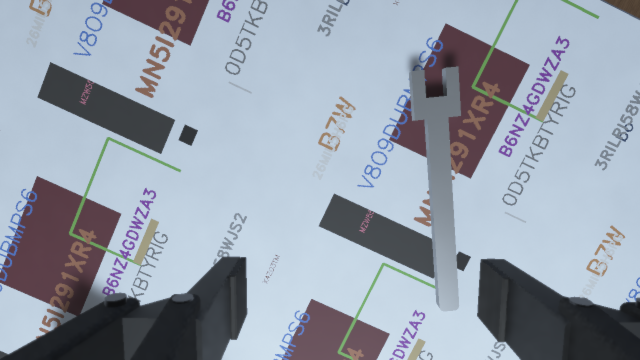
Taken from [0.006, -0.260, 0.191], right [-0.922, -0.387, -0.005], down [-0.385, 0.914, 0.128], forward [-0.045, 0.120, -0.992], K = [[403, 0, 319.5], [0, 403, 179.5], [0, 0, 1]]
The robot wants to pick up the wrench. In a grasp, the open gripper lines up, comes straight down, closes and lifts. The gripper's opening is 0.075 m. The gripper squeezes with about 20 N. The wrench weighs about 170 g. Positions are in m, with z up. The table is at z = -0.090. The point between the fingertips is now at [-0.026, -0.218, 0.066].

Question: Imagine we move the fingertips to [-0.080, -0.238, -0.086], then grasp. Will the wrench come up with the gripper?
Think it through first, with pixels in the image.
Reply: Open fingertips: [370, 204] and [478, 205]
Their height above the table: 0.004 m
Way in: clear.
The fingers overlap it by 0.004 m from their tips.
Width at the pads: 0.014 m
Once gripped, the pads press on it head-on.
Weight: about 170 g
Center of mass: [440, 182], 0.015 m horizontally from the middle of where it's gripped
The pads can hold that.
Answer: Yes

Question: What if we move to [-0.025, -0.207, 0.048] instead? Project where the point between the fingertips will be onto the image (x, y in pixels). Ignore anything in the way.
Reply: [343, 293]

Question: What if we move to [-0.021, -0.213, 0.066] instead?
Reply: [342, 292]

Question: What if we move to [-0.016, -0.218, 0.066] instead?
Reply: [335, 275]
